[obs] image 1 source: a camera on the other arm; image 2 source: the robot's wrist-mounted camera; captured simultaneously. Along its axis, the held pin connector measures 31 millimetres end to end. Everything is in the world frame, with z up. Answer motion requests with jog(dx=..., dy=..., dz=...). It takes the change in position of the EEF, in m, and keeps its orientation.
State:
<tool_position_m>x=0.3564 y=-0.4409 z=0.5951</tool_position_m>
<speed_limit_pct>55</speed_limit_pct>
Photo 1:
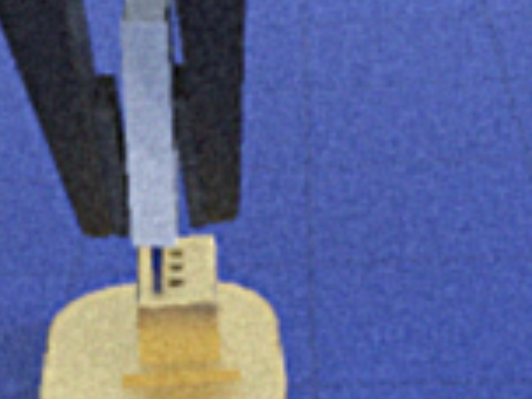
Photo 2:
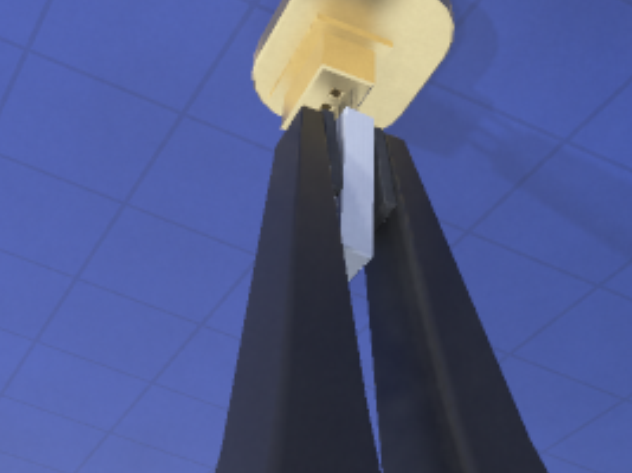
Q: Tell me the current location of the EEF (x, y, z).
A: x=0.3564 y=-0.4409 z=0.5951

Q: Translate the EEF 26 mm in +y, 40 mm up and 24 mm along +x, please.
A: jog(dx=0.0240, dy=0.0260, dz=0.0400)
